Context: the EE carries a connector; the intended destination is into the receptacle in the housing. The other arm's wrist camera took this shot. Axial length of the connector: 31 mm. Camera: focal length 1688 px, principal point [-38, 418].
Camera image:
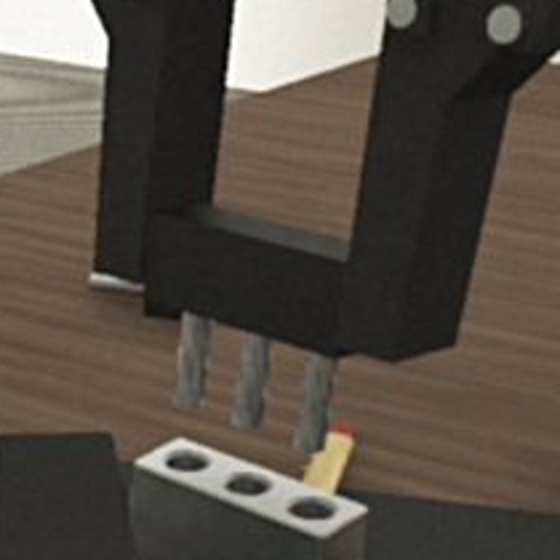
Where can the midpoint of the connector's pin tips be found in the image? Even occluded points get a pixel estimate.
[246, 424]
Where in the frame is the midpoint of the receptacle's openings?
[247, 483]
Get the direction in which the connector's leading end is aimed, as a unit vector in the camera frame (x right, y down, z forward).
[-0.07, 0.94, 0.33]
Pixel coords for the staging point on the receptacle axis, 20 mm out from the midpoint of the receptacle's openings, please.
[254, 367]
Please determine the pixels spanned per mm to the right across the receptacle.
6.4
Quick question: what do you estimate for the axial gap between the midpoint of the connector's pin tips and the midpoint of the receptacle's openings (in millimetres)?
9
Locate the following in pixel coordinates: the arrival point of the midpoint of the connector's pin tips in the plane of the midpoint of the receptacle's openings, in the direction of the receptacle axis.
[243, 477]
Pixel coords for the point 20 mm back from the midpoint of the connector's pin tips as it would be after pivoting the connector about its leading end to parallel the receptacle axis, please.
[254, 305]
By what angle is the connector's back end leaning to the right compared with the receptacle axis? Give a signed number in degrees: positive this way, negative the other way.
4
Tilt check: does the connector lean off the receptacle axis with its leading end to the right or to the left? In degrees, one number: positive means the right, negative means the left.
-4
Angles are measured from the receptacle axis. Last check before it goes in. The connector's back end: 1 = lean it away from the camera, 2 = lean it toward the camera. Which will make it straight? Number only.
2
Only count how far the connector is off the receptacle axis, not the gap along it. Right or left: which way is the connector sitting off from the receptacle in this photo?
left
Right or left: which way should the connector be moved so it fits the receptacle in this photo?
right
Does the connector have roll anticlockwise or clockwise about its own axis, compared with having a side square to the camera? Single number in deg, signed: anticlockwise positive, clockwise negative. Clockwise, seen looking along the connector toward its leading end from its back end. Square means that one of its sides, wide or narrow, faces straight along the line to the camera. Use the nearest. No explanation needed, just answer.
-35
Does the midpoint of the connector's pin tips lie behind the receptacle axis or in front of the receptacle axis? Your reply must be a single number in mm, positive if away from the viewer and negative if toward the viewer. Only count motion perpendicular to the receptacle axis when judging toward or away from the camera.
2
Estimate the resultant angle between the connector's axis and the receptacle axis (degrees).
8
